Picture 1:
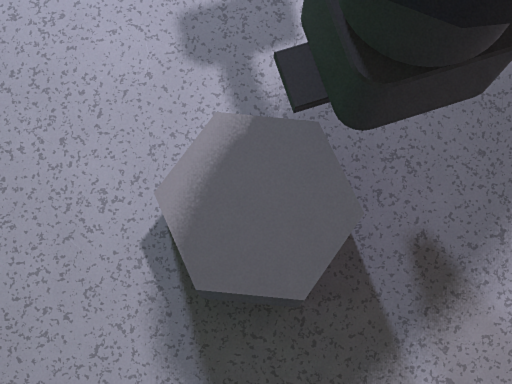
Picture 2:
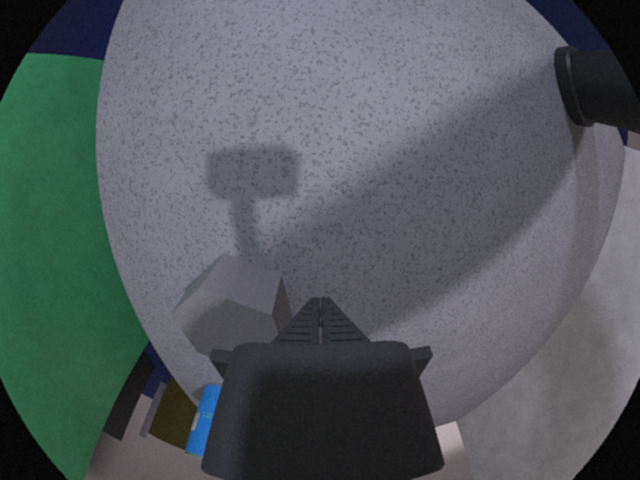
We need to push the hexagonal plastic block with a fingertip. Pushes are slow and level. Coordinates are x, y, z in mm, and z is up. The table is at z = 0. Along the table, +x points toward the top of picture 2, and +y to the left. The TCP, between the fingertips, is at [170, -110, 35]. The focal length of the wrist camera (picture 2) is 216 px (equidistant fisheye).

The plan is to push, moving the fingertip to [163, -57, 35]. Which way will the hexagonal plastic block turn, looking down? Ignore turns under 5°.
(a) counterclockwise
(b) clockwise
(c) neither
a

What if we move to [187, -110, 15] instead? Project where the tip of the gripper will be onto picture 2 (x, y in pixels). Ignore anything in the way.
[320, 256]

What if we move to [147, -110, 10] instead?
[319, 300]

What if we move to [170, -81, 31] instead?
[270, 295]
